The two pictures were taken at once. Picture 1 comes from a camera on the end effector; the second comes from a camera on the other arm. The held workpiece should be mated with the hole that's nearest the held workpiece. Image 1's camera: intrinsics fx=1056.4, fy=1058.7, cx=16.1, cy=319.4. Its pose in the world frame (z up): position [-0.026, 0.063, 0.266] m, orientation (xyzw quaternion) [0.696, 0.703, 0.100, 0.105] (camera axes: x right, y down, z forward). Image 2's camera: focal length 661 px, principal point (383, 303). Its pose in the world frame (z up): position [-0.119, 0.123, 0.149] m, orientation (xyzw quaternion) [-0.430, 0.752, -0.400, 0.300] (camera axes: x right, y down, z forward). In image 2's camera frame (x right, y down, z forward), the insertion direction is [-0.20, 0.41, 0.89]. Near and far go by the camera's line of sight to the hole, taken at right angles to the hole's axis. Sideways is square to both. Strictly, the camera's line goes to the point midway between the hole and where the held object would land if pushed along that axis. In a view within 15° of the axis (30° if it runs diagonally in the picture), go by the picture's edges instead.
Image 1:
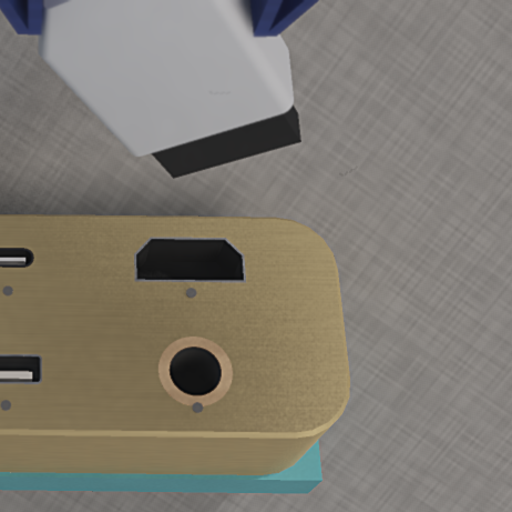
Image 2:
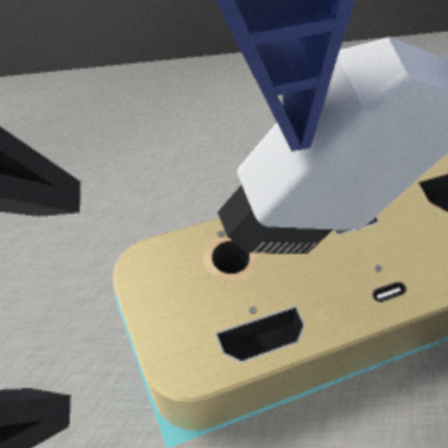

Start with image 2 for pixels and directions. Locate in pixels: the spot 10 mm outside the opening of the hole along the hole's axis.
(264, 319)
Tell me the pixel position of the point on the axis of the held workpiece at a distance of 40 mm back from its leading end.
(415, 88)
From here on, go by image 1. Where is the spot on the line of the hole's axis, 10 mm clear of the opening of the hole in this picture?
(197, 236)
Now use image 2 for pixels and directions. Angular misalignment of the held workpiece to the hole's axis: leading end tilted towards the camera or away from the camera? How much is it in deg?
towards, 14 deg
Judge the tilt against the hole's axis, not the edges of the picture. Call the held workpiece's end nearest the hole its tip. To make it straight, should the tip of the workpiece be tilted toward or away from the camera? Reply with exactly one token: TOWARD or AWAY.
AWAY
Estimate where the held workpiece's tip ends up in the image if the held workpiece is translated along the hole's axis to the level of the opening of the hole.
(261, 329)
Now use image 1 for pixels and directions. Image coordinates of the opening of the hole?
(189, 259)
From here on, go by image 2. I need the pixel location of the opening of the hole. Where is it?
(263, 335)
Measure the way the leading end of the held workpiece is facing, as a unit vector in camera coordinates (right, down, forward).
[-0.65, 0.49, 0.58]
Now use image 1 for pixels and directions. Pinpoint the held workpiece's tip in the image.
(234, 138)
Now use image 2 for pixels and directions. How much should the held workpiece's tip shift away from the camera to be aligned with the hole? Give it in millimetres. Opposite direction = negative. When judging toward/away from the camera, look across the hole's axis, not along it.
-1.5
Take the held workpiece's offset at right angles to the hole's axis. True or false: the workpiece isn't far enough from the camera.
False
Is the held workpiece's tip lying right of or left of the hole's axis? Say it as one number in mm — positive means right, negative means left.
-0.6
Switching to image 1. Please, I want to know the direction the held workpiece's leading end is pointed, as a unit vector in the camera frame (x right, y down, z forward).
[0.53, 0.35, 0.77]
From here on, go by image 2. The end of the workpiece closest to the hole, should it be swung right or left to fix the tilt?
It should be swung right.
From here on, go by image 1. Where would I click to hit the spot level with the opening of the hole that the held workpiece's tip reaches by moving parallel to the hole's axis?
(189, 267)
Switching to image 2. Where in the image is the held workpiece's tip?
(270, 234)
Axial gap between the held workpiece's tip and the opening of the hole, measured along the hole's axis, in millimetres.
46.8 mm
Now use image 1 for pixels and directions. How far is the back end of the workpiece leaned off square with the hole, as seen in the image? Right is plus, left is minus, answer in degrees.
-30°
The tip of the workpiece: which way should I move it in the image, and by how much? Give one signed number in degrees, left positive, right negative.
30°
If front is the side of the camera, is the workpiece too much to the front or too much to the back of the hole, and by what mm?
Too much to the front, 1.6 mm.
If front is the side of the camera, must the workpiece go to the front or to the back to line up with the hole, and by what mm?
To the back, 1.6 mm.
